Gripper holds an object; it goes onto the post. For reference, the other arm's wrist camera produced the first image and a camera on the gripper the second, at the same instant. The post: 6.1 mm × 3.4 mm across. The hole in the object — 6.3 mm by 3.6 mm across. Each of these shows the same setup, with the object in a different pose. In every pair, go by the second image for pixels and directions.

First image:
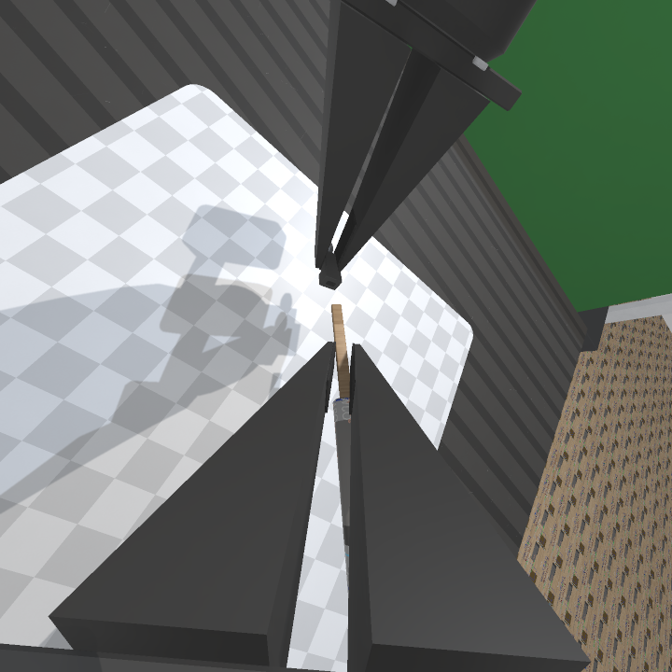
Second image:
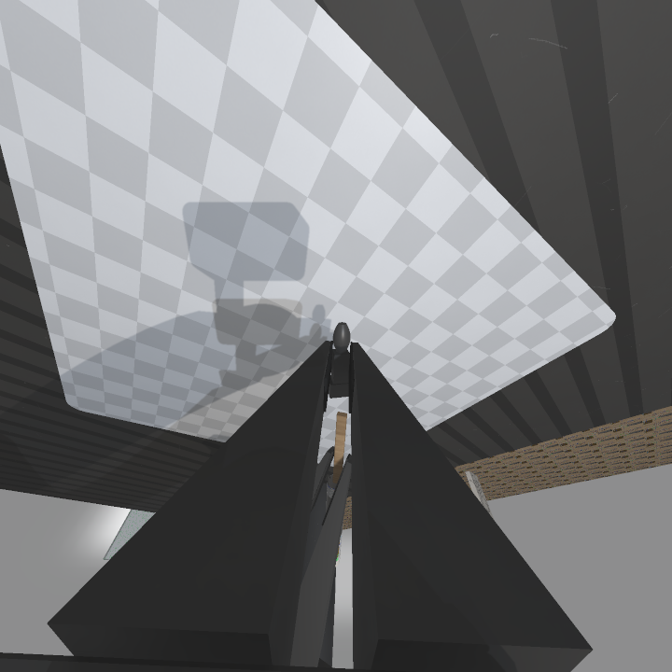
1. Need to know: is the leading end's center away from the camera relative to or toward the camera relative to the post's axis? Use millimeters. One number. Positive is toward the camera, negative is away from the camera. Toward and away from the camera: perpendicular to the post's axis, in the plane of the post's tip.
1.5
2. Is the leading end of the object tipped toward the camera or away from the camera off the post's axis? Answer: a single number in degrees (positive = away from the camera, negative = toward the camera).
1
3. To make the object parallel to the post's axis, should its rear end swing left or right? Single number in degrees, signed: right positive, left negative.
1
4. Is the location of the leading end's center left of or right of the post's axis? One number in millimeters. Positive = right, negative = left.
-2.6
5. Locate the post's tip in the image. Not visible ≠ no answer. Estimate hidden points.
(342, 414)

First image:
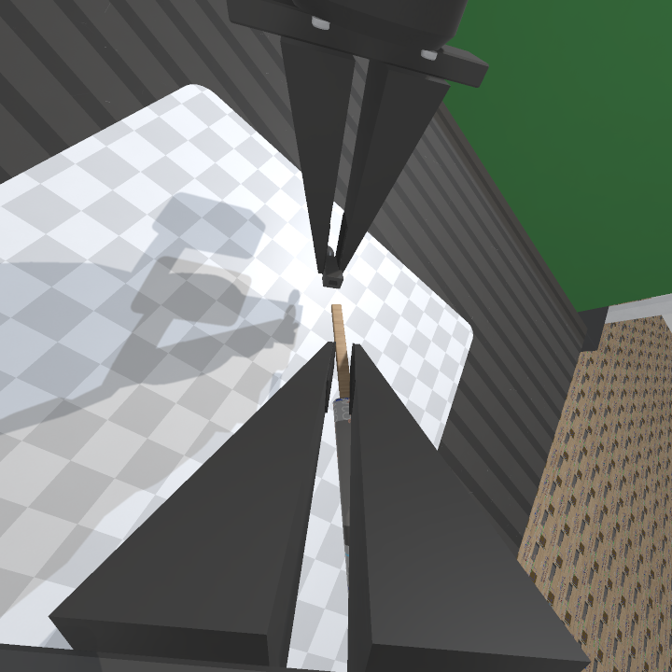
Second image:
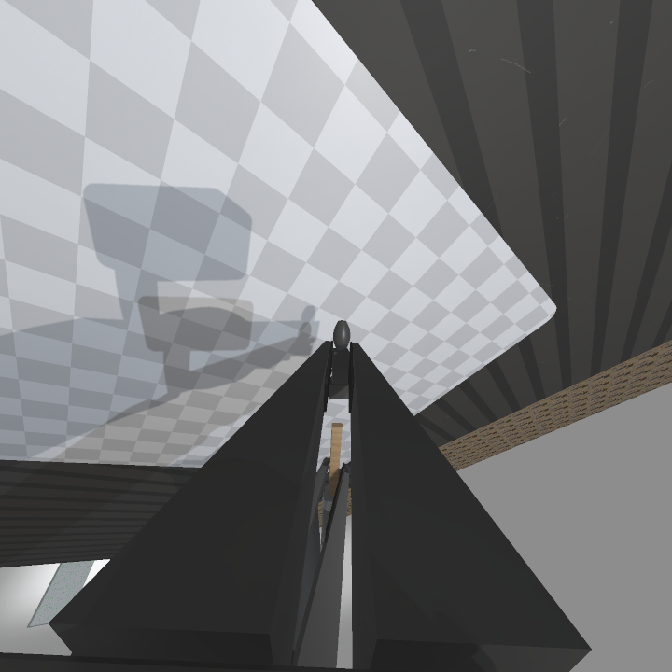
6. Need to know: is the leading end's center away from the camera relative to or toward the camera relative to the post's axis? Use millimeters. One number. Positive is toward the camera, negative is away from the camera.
-1.2
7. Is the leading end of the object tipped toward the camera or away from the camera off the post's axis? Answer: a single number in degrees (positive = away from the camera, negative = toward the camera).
-7
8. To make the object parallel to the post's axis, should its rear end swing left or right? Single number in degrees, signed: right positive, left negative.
1
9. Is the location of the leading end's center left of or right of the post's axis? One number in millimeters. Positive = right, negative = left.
0.1
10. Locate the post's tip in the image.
(337, 424)
